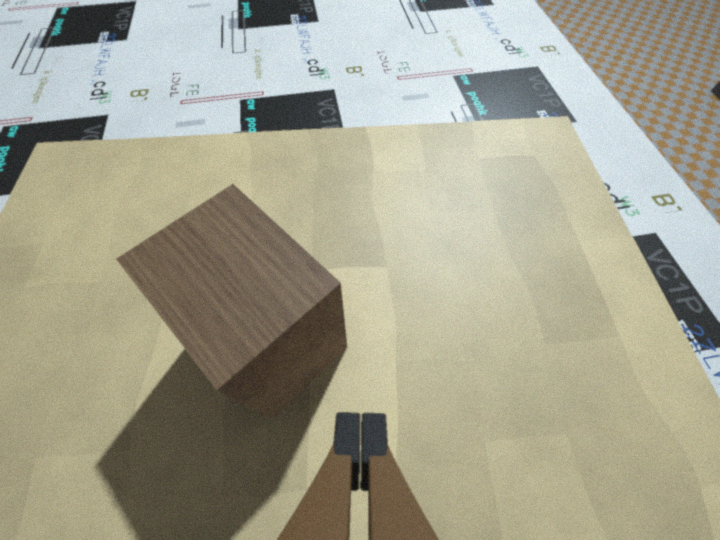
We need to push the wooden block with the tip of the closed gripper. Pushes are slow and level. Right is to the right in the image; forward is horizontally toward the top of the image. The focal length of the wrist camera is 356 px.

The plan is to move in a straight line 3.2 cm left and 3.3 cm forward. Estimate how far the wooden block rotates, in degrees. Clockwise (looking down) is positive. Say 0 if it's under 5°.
0

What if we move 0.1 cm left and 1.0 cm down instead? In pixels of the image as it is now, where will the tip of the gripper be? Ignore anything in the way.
(357, 429)
